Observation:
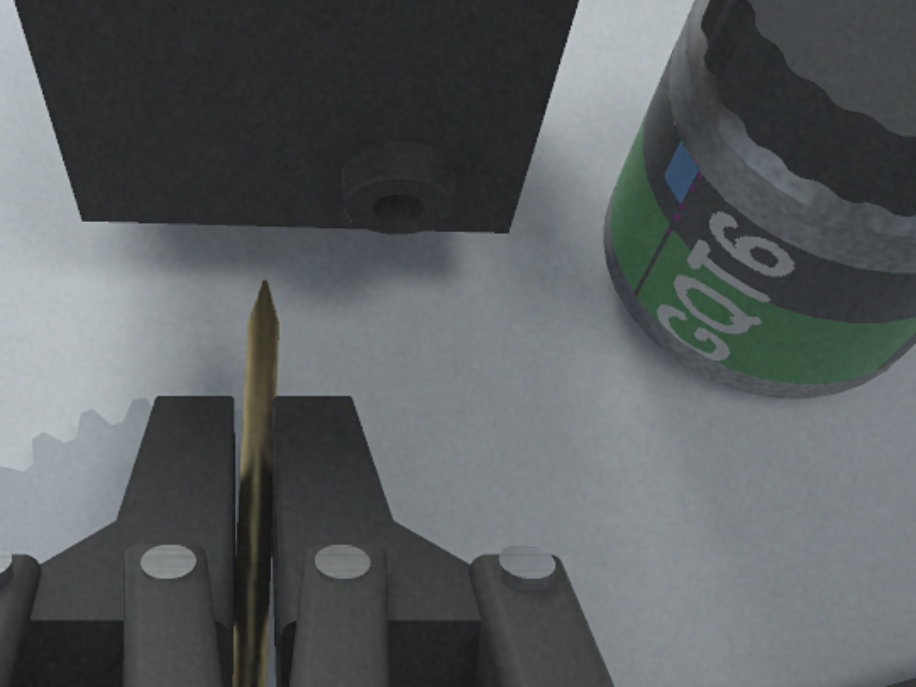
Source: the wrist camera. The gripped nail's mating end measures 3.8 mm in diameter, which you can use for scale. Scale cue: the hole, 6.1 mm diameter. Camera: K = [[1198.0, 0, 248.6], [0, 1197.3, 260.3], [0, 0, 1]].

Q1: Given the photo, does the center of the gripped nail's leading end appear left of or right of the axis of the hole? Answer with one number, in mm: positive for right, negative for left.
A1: -15.8

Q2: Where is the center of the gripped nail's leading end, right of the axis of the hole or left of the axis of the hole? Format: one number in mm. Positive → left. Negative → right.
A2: 15.8

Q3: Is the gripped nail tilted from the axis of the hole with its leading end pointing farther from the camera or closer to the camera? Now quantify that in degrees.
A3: 0°

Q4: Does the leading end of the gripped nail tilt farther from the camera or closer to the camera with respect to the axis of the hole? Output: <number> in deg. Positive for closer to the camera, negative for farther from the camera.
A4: 0
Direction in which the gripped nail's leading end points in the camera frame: [0.04, -0.87, 0.49]

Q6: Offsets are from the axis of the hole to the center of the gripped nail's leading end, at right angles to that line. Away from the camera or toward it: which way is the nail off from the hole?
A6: away

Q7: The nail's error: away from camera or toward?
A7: Away from the camera.
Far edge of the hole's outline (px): (396, 221)
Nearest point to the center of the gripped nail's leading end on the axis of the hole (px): (398, 263)
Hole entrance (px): (398, 207)
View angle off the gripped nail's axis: 62°
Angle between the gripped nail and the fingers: 38°
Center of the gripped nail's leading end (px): (265, 281)
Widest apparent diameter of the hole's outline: 51 px
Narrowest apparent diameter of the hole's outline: 27 px
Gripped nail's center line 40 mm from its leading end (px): (251, 614)
